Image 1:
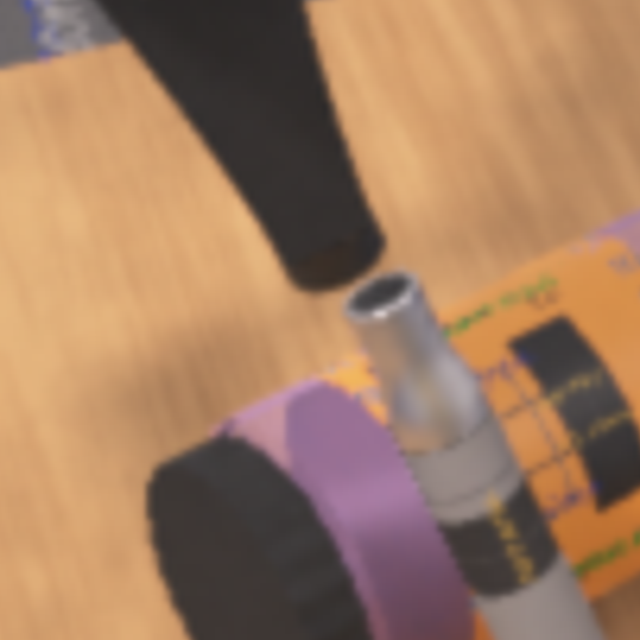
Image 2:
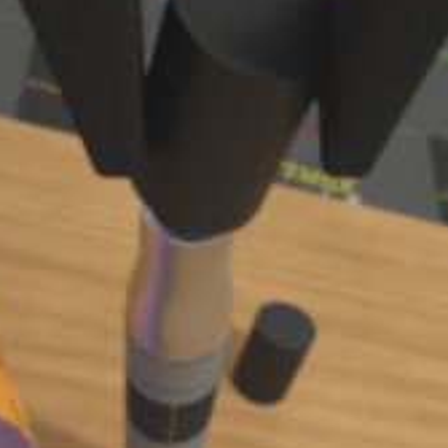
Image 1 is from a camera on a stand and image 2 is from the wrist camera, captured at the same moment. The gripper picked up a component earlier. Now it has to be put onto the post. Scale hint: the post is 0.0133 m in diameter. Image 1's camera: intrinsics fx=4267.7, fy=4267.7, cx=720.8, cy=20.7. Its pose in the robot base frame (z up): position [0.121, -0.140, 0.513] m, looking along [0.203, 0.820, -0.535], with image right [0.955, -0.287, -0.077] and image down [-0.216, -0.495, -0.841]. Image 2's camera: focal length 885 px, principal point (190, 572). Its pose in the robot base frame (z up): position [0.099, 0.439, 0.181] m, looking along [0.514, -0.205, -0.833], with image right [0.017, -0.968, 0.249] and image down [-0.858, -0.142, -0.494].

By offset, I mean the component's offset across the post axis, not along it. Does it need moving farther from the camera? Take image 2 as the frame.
Yes.
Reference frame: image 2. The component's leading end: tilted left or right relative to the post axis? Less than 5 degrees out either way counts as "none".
left
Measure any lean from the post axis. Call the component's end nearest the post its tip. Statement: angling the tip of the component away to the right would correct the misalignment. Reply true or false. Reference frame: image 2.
true
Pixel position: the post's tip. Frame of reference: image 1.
(380, 293)
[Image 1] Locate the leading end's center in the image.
(336, 258)
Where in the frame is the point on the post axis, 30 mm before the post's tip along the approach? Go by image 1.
(306, 142)
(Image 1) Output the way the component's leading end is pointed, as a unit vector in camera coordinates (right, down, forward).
[0.30, 0.76, 0.58]
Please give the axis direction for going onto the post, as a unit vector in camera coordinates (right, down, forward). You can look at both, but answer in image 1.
[0.36, 0.83, 0.42]
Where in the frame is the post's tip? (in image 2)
(190, 200)
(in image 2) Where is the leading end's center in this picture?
(196, 173)
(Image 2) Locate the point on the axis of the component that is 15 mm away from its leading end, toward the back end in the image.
(234, 73)
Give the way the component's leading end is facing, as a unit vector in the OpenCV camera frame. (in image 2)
[-0.25, 0.27, 0.93]
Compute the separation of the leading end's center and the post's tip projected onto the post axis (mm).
9.4
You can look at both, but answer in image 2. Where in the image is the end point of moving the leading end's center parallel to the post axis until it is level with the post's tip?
(190, 225)
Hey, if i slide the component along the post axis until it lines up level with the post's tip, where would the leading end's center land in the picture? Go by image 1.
(359, 304)
